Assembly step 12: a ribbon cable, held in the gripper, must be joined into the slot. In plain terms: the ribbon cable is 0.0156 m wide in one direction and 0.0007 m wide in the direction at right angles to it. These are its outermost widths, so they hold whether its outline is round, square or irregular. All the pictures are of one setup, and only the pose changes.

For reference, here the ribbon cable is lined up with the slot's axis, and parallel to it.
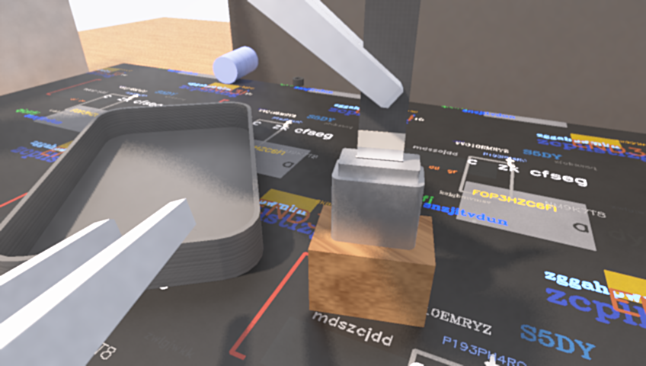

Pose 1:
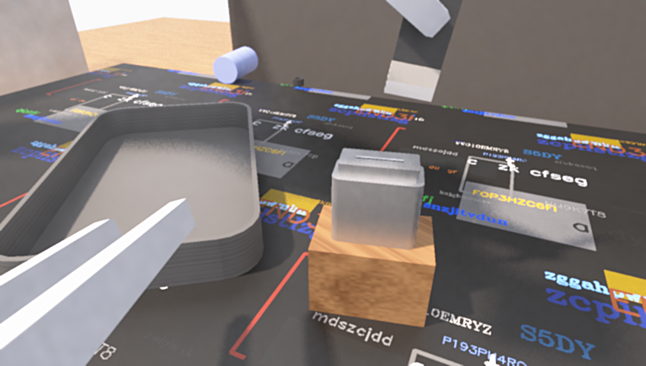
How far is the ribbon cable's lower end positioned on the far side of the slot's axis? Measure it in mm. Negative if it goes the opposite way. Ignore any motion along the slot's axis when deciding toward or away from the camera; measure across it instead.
1.4
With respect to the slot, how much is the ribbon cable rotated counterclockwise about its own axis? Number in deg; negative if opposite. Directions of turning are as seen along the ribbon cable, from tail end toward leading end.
11
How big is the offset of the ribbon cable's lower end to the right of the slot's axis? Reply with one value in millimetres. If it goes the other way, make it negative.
7.2
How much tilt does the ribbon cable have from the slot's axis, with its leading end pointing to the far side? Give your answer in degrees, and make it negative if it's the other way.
-6
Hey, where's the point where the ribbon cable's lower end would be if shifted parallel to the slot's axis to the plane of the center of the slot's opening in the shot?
(400, 158)

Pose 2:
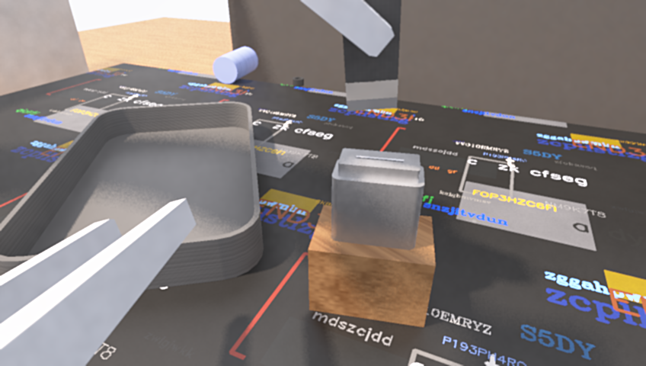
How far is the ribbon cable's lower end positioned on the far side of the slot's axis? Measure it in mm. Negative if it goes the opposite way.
-3.9
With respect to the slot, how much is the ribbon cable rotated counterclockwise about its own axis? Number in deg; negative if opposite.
9
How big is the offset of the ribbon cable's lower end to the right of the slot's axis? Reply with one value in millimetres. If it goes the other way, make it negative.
-3.8
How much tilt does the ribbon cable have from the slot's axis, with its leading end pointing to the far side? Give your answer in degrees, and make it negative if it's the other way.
16
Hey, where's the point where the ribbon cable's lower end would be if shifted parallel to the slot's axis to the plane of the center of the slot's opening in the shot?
(368, 163)

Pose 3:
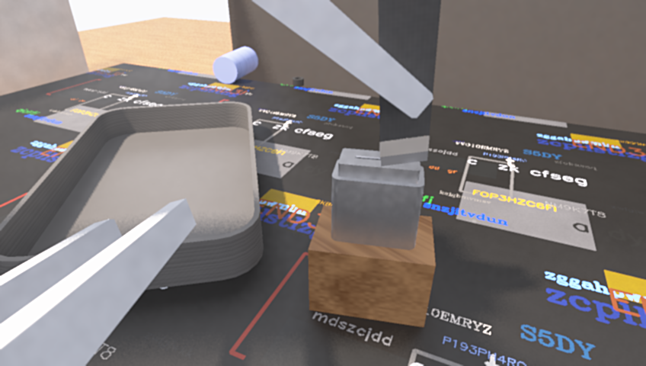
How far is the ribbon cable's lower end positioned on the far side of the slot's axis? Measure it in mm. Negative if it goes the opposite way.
-4.9
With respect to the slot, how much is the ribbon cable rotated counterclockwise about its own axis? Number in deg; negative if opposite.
14
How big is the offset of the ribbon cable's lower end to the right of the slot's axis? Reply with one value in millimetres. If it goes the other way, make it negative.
8.1
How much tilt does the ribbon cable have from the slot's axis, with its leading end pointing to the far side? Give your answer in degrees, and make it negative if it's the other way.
13
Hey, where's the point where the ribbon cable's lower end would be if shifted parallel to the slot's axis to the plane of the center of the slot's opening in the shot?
(403, 167)

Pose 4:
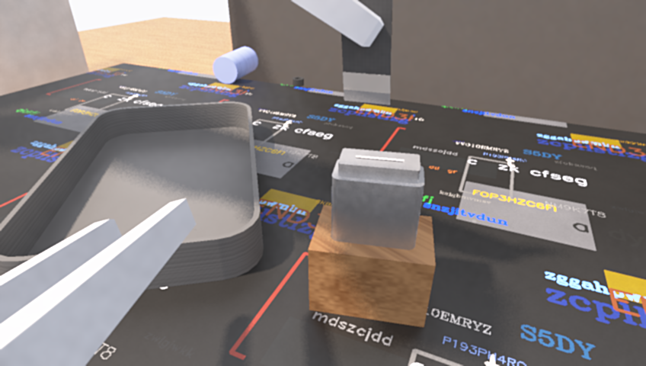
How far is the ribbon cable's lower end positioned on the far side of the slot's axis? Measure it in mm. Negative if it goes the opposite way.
3.8
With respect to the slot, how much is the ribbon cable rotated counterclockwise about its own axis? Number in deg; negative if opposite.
-10
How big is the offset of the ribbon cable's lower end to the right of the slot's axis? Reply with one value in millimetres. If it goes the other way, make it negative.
-5.7
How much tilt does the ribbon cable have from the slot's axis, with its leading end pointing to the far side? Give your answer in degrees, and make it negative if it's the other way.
9
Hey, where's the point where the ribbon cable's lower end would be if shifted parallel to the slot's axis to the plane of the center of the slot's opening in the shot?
(363, 153)

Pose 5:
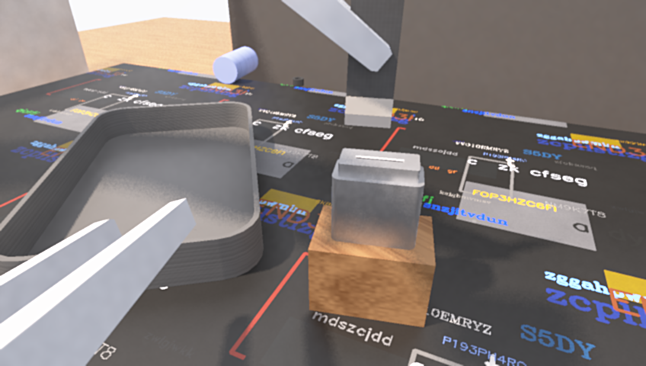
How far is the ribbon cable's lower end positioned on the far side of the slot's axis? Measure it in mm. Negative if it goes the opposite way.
3.4
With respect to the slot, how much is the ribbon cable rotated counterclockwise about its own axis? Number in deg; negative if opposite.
3
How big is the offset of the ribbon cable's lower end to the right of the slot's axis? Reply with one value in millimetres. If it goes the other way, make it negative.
-5.1
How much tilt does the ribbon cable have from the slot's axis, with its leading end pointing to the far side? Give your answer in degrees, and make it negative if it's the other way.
0
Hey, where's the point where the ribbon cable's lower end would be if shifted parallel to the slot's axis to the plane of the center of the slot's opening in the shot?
(365, 153)

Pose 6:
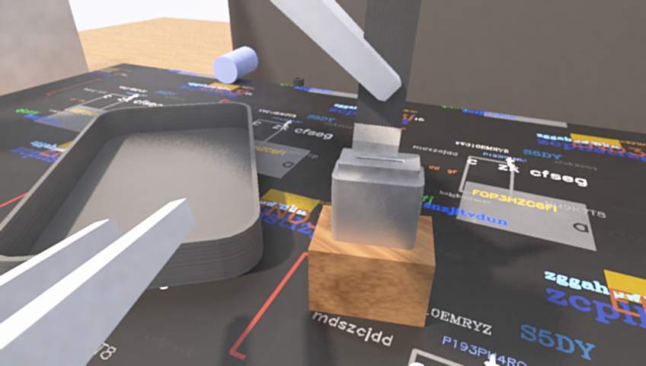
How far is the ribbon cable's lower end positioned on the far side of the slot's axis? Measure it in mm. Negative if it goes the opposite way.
0.1
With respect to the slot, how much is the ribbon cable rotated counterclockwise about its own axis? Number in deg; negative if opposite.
0
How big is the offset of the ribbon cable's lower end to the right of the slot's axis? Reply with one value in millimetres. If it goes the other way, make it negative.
-1.9
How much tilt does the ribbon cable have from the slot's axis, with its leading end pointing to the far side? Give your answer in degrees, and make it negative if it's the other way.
-3
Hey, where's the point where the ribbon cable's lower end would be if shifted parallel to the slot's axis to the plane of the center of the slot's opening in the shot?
(374, 158)

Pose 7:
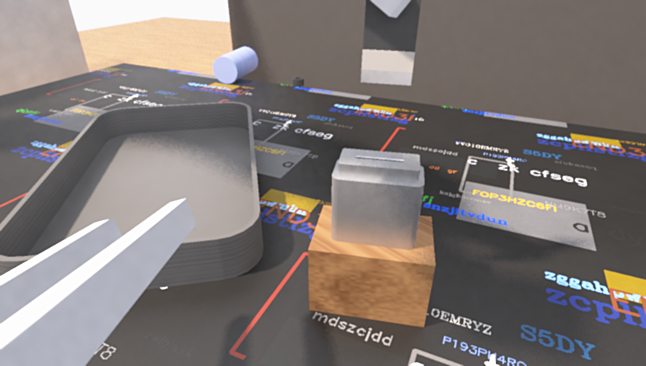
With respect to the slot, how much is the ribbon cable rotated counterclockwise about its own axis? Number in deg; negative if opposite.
0
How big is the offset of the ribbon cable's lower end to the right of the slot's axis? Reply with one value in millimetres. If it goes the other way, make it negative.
-0.1
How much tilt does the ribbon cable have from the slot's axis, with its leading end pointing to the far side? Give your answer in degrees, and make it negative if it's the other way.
0
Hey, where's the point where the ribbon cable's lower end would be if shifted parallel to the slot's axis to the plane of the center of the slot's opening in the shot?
(379, 158)
